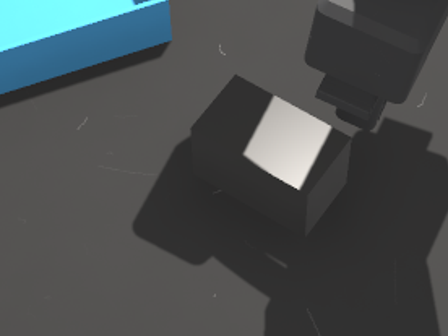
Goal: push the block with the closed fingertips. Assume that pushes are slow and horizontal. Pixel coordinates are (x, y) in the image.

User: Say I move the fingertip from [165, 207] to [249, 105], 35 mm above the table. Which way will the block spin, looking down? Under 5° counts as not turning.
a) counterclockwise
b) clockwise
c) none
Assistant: b
